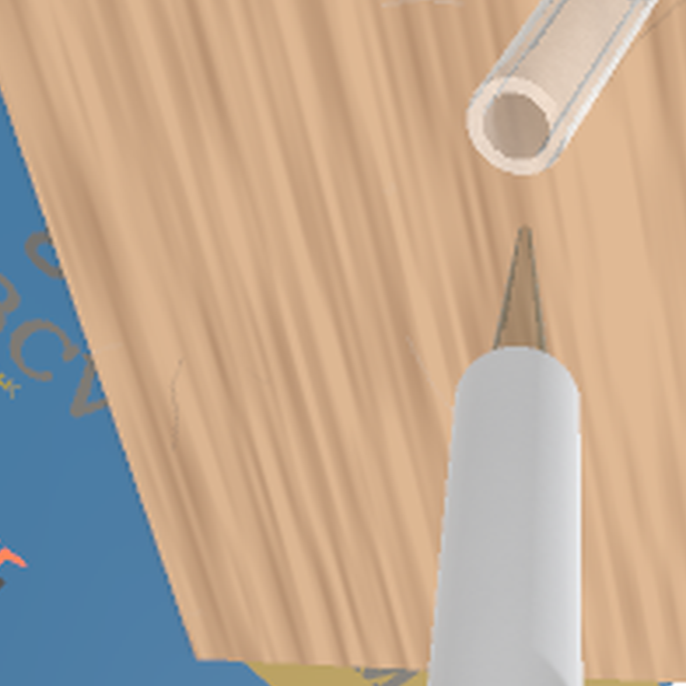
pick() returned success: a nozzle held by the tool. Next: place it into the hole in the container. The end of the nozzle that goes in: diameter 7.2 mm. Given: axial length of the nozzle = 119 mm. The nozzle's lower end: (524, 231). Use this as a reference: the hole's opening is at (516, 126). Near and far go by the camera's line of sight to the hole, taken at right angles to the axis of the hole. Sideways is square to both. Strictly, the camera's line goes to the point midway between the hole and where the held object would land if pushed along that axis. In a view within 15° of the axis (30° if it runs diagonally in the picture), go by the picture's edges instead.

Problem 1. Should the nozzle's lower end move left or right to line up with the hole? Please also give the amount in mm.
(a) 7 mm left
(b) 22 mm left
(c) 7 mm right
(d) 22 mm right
a

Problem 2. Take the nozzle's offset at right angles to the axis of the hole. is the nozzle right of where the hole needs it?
yes

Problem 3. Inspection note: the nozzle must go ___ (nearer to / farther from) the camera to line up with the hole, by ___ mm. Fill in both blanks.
Nearer to, 10 mm

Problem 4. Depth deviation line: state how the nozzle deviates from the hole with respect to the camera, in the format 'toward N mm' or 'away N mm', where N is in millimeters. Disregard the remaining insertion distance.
away 10 mm

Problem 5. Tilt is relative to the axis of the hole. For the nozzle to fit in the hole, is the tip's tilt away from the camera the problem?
Yes

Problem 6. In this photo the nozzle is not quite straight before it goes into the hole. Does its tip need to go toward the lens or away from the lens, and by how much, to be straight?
Toward the lens, 15°

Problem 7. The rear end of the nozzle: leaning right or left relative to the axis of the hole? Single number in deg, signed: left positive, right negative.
-10

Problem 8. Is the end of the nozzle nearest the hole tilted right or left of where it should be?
left

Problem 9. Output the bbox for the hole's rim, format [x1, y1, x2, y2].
[482, 92, 549, 159]

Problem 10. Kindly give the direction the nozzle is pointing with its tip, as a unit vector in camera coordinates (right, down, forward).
[0.00, -0.59, 0.81]

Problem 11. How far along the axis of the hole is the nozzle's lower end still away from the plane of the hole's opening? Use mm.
1 mm

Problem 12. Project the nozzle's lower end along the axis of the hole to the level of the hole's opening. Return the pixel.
(526, 228)
